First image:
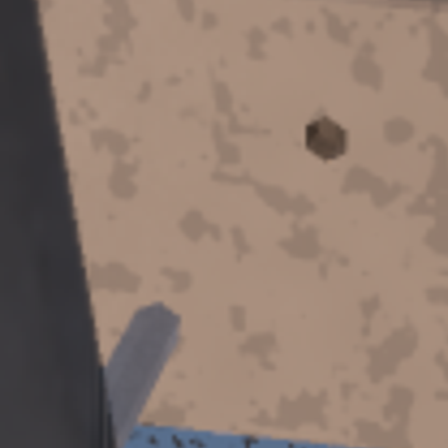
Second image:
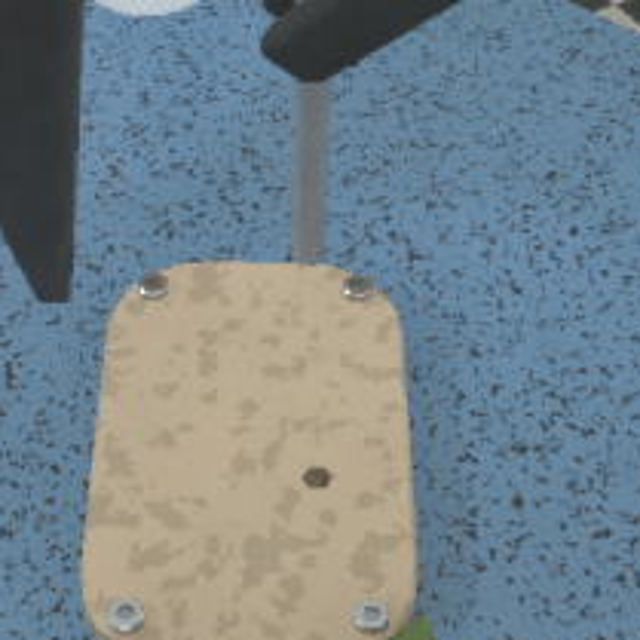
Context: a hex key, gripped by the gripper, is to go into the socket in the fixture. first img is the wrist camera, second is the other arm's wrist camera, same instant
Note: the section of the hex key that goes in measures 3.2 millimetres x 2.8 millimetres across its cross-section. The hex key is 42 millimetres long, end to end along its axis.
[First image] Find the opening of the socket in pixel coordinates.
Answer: (326, 139)
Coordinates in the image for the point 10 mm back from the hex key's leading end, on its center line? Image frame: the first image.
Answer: (123, 389)
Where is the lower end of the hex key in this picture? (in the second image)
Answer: (307, 255)
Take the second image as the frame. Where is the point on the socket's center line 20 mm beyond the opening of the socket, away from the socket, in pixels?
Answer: (321, 365)
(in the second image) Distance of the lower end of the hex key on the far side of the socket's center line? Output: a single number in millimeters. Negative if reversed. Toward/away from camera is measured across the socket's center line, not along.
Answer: 3.5
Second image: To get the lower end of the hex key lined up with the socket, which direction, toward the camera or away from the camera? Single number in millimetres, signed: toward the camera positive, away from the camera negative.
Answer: 3.5
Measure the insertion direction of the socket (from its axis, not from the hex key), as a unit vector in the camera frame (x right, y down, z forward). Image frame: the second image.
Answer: [-0.02, 0.66, 0.75]
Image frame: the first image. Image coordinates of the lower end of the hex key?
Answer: (158, 323)
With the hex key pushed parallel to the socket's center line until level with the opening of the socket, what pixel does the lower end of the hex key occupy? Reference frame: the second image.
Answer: (302, 453)
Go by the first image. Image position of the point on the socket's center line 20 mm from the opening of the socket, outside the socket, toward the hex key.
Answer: (260, 234)
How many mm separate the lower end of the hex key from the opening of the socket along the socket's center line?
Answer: 32.6 mm
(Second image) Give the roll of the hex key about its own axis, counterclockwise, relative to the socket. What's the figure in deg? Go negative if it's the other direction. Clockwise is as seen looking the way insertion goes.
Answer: -6.8
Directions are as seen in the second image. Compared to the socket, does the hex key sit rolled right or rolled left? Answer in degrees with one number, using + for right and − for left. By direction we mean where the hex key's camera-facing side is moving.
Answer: -6.8
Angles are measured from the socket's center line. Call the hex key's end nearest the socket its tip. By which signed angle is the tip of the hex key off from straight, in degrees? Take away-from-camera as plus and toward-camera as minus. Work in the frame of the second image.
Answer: +4.1°
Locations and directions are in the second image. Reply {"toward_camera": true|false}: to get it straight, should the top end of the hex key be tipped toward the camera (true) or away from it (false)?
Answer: {"toward_camera": false}
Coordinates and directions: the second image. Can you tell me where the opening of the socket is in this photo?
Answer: (316, 478)
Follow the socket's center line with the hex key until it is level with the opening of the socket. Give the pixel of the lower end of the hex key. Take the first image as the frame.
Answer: (280, 156)
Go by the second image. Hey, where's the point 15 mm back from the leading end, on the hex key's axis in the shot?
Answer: (311, 149)
